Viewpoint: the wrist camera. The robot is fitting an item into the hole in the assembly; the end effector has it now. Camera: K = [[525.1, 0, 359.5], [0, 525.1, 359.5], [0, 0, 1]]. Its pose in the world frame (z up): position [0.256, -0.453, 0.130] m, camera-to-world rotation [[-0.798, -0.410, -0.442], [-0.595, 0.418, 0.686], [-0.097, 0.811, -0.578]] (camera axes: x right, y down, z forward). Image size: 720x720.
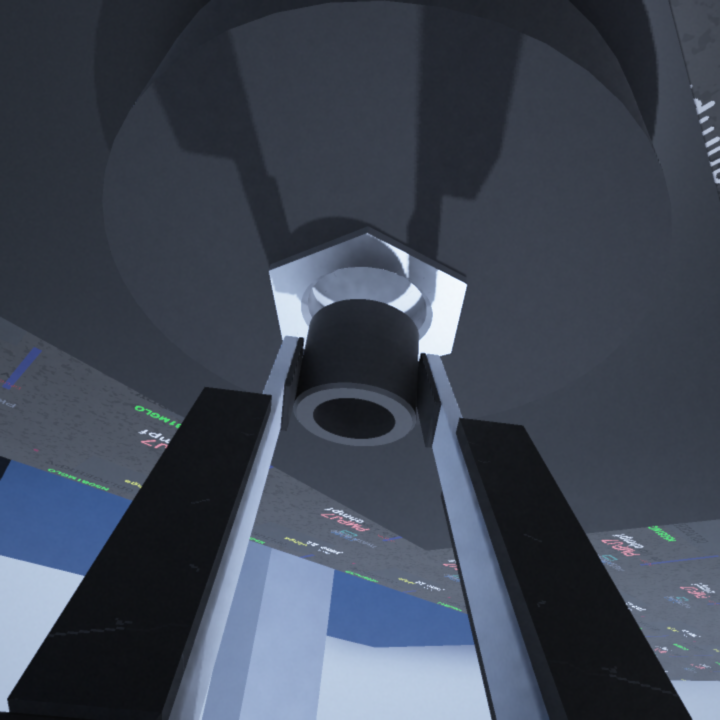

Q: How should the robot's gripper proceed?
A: It's lined up and straight, so push it straight in.
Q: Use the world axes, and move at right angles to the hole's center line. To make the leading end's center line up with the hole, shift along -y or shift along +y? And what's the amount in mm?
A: -y, 0.3 mm
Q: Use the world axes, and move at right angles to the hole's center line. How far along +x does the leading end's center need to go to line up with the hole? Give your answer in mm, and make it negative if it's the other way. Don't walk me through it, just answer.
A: 0.1
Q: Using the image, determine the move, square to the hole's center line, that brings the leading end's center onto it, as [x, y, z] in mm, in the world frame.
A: [0.1, -0.3, 0.0]
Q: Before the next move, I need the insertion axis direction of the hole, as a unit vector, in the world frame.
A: [0.00, 0.00, -1.00]
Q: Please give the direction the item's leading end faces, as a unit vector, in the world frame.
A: [0.00, 0.00, -1.00]
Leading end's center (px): (363, 336)
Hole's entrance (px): (366, 314)
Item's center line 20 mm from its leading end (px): (357, 389)
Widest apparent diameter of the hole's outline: 120 px
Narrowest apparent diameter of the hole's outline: 78 px
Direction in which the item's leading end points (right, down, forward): [0.10, -0.81, 0.58]
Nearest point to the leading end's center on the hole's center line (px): (363, 335)
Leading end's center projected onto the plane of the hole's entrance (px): (366, 315)
